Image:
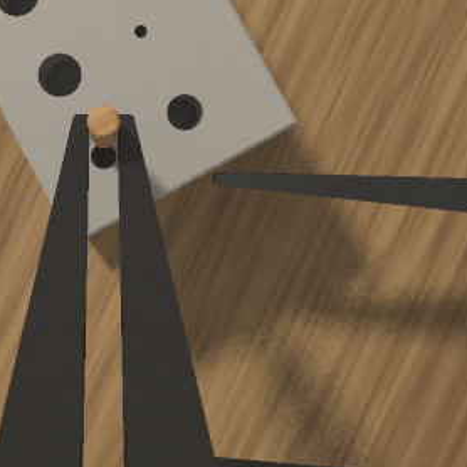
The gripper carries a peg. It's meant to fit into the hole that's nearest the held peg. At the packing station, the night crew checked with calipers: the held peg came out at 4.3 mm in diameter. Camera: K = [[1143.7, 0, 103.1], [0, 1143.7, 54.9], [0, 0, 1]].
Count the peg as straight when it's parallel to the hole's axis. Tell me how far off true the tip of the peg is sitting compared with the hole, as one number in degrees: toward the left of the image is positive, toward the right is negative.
2°

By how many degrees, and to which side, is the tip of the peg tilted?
2° to the left

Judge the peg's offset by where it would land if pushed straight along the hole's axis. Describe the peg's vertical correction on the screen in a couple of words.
Move it down

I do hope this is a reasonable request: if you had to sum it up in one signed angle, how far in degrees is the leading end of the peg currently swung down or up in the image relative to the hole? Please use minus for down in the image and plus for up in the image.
-2°

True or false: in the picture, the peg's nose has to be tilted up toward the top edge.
True
